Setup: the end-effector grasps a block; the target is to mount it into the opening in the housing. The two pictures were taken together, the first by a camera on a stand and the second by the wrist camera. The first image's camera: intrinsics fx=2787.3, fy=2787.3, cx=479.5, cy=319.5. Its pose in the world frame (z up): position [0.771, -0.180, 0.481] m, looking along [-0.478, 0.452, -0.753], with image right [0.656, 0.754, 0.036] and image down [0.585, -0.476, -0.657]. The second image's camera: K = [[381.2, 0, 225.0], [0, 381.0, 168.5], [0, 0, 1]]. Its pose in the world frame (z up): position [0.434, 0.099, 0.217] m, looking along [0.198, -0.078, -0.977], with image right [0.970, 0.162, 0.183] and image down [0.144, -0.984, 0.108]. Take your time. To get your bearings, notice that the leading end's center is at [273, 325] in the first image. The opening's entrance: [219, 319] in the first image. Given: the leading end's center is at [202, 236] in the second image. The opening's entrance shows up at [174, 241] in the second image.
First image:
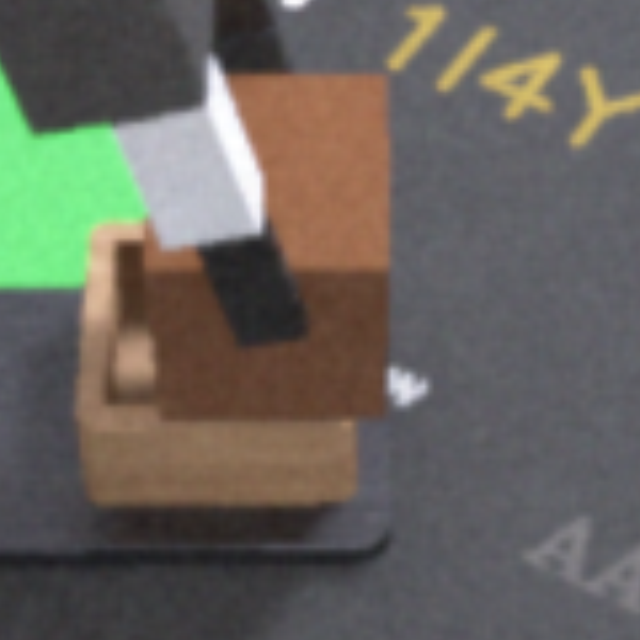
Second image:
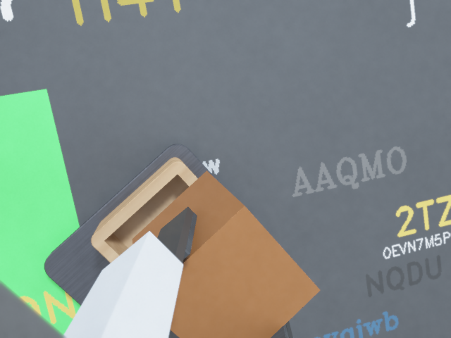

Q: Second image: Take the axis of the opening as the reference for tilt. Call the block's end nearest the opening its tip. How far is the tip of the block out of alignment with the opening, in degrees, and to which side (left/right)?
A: 4 degrees, left

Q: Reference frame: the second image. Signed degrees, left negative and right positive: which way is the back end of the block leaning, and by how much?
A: +4°

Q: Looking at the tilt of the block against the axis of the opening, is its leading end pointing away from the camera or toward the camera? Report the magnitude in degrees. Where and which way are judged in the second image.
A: Toward, 7 degrees

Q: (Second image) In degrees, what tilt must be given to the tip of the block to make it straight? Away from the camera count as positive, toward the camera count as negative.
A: +7°

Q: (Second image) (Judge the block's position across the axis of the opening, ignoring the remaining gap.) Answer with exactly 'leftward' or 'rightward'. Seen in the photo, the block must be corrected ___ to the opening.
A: leftward

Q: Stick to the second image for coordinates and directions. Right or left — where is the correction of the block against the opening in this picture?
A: Left

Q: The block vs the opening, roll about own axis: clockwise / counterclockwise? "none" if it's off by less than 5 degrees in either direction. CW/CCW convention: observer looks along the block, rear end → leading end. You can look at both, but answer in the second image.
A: none
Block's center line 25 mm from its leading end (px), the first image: [271, 257]
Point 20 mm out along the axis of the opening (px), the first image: [216, 256]
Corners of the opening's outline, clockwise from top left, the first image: [114, 238], [330, 238], [330, 404], [102, 406]
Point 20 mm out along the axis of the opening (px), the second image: [176, 254]
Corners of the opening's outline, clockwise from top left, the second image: [104, 240], [177, 173], [240, 241], [171, 305]
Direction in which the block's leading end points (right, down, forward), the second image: [-0.27, -0.21, 0.94]
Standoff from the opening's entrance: 5.5 mm
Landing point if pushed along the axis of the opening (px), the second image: [200, 233]
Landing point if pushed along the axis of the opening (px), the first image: [274, 342]
